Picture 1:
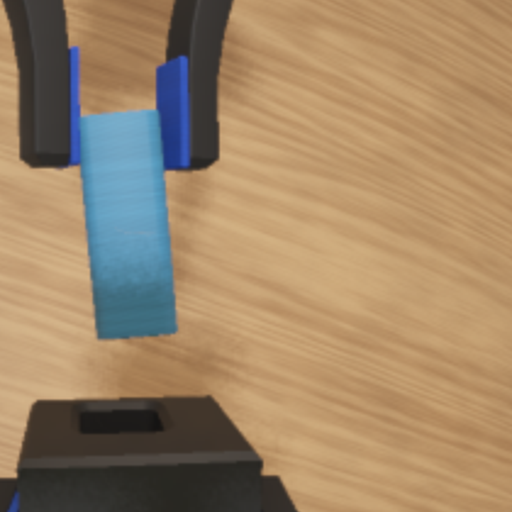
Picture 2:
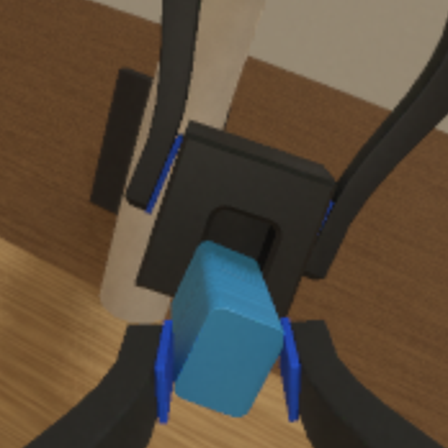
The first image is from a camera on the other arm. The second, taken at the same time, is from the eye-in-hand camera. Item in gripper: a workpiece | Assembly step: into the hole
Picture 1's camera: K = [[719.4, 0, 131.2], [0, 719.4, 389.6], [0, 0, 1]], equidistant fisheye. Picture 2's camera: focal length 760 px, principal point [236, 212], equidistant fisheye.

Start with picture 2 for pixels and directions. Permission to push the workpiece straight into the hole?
No. Swing the workpiece's rear end 4° left, pivoting on its leading end. Twist it 6° counterclockwise, as seen from its rear end. Shift the workpiece 0.50 cm right and 0.26 cm to the near side. Then slide it straight in.
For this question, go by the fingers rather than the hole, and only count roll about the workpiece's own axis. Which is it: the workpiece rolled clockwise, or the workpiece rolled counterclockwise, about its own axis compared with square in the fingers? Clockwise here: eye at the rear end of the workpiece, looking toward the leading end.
Clockwise
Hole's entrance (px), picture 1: [120, 415]
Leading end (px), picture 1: [137, 329]
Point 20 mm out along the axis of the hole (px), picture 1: [118, 310]
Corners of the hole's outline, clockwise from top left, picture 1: [78, 403], [155, 401], [168, 429], [79, 432]
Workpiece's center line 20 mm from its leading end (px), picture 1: [128, 225]
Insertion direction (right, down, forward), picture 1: [0.01, 0.97, 0.23]
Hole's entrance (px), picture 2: [234, 256]
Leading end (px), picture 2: [214, 287]
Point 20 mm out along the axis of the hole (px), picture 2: [236, 282]
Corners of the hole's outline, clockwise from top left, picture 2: [217, 208], [279, 228], [251, 302], [191, 283]
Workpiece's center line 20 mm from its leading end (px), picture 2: [220, 321]
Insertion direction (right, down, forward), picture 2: [-0.02, -0.23, 0.97]
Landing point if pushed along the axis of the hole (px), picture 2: [214, 266]
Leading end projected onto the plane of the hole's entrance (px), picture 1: [138, 409]
